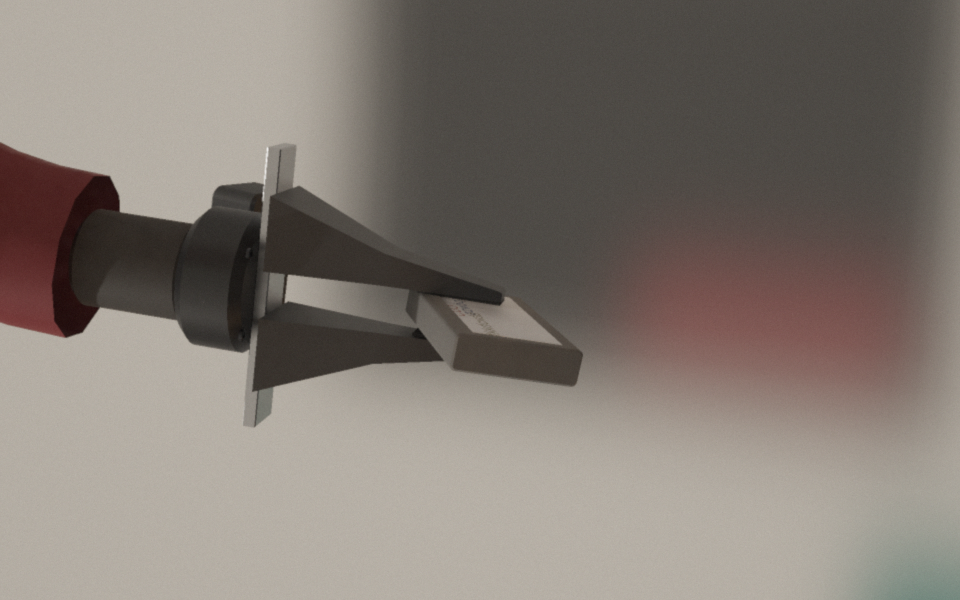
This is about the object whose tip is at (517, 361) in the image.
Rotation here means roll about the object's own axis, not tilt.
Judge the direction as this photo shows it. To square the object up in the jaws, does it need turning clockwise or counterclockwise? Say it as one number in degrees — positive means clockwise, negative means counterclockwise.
-5
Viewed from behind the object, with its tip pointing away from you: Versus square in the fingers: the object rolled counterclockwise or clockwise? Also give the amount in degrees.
5 deg counterclockwise
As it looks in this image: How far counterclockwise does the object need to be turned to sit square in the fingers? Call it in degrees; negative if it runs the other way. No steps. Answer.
5
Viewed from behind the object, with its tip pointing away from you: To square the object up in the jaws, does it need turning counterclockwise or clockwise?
clockwise
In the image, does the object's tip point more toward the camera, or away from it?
toward
